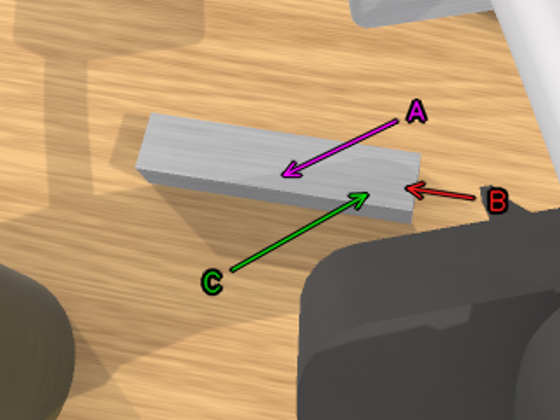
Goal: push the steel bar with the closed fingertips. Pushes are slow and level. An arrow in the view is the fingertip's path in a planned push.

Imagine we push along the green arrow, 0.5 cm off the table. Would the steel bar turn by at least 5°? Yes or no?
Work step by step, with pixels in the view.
The push goes from (232, 269) to (365, 195).
In the view, it goes mostly right.
The center of mass is at (281, 168). Projected to the push's height, it's at (283, 172).
The push's line passes below the center of mass.
Pushing right, below the center of mass, turns it counterclockwise.
Answer: Yes
